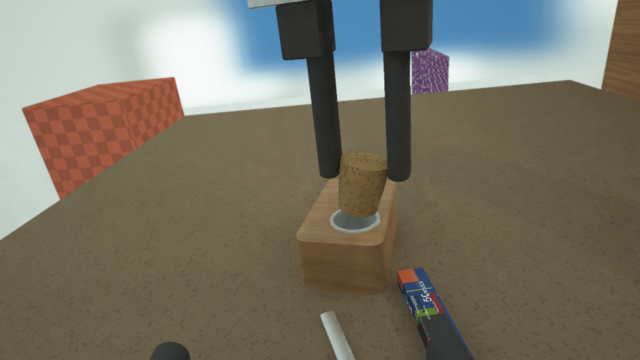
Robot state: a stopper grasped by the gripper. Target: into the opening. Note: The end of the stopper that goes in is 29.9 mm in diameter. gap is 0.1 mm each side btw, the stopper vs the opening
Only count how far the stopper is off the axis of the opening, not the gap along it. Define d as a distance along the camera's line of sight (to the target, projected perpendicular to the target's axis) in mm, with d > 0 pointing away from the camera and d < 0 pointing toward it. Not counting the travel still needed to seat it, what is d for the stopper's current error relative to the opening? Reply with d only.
-6.0
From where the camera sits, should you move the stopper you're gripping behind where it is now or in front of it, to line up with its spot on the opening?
Behind
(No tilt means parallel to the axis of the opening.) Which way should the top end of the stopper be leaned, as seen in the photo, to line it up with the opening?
Left
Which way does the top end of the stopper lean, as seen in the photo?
Right
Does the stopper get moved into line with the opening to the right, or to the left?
left
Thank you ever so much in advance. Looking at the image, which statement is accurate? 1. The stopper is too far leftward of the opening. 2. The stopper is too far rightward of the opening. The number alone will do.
2
